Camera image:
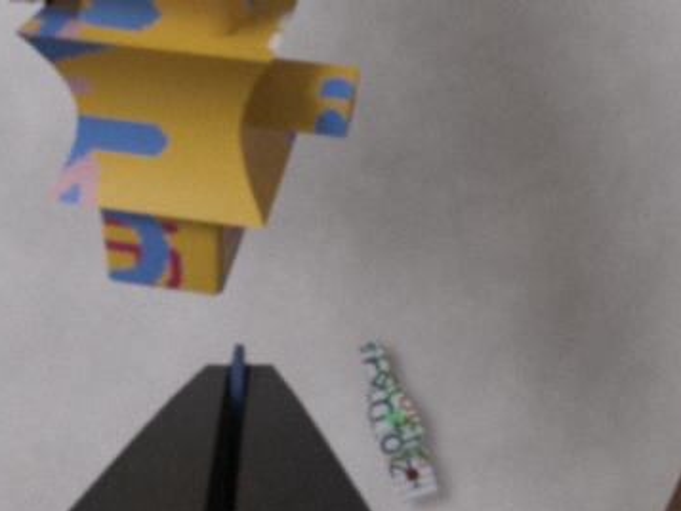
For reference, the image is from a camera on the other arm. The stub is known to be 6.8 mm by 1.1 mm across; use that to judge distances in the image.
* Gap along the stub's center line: 11 mm
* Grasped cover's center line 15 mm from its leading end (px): (178, 91)

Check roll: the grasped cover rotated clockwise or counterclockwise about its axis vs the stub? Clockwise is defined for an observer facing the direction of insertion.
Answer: Clockwise

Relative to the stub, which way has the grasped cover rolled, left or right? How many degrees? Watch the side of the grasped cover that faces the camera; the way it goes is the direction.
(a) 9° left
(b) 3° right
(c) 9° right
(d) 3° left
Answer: a
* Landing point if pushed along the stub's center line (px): (190, 351)

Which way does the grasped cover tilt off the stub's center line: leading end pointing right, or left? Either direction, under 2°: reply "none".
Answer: none

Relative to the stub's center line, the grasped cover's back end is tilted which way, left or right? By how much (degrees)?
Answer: 1° right
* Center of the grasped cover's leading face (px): (185, 242)

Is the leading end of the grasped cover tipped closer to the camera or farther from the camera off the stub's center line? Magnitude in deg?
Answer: 23° farther
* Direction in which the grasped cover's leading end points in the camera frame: [-0.05, 0.69, 0.72]
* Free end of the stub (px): (237, 351)
